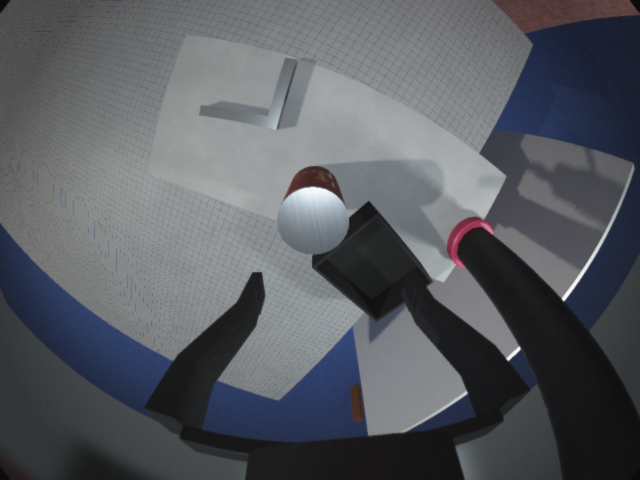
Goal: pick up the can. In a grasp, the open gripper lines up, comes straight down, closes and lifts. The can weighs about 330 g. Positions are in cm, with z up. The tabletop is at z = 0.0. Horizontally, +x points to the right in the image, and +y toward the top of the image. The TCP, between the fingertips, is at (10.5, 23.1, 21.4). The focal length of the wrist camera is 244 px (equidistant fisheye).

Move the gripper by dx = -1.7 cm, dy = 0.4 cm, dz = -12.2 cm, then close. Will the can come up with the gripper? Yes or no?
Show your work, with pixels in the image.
Open fingertips: (270, 209) and (351, 208)
Their height above the table: 9.2 cm
Way in: clear.
The fingers overlap it by 3.0 cm from their tips.
Width at the pads: 6.5 cm
Once gripped, the pads press on it head-on.
Weight: about 330 g
Center of mass: (313, 202), 0.4 cm horizontally from the middle of where it's gripped
The pads can hold that.
Answer: Yes
